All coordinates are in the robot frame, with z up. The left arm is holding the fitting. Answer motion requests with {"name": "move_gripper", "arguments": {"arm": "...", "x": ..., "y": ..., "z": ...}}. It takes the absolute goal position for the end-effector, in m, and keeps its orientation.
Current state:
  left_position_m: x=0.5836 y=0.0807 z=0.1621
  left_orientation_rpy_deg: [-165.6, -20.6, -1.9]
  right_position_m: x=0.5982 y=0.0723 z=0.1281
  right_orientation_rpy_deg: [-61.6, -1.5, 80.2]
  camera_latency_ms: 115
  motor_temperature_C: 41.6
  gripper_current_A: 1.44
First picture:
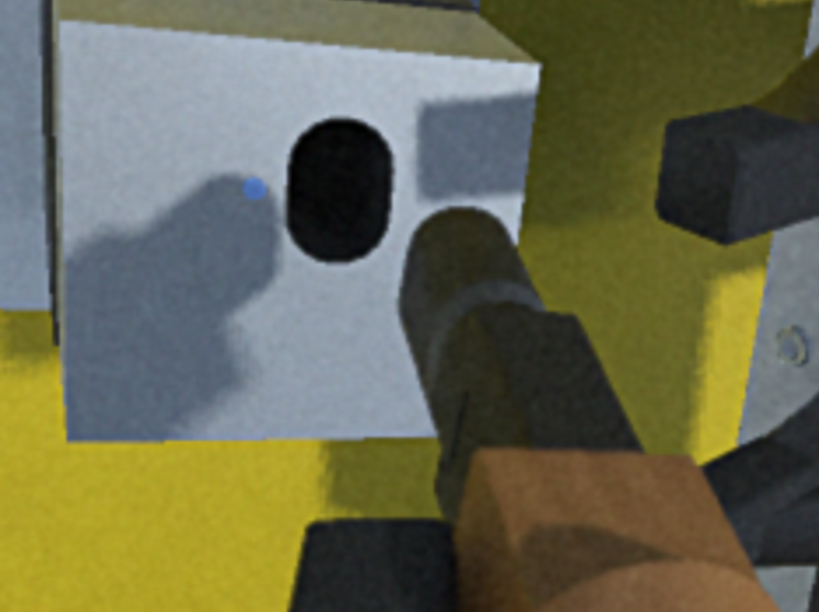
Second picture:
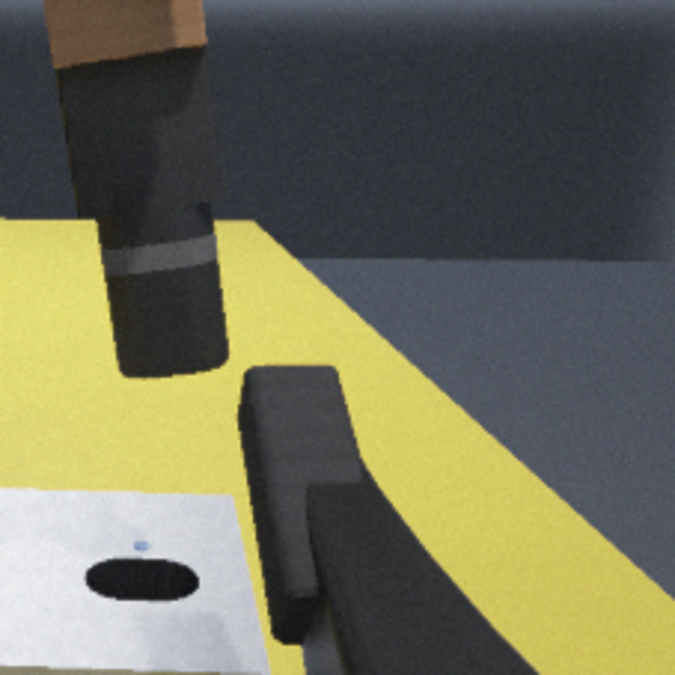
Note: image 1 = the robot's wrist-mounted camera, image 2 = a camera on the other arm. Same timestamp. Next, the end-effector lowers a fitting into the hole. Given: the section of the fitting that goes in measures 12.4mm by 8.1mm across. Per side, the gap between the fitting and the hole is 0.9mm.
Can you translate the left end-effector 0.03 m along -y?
{"name": "move_gripper", "arguments": {"arm": "left", "x": 0.5836, "y": 0.0507, "z": 0.1621}}
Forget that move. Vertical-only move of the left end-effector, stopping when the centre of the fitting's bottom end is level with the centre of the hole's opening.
{"name": "move_gripper", "arguments": {"arm": "left", "x": 0.5836, "y": 0.0807, "z": 0.1339}}
